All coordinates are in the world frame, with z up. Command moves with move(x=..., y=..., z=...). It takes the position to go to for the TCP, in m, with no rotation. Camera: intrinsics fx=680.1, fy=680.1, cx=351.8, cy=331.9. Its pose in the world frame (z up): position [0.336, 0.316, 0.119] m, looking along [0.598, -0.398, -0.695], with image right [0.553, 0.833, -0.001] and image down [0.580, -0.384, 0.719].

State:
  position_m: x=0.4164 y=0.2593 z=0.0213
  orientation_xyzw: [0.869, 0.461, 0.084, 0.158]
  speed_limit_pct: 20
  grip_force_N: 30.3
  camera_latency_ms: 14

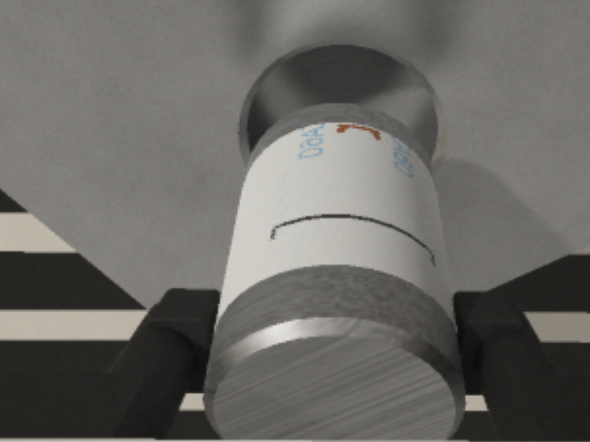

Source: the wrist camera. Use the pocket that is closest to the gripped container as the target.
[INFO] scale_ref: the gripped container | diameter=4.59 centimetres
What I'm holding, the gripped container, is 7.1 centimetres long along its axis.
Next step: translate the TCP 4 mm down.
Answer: move(x=0.4164, y=0.2593, z=0.0173)
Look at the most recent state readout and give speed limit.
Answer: 20%
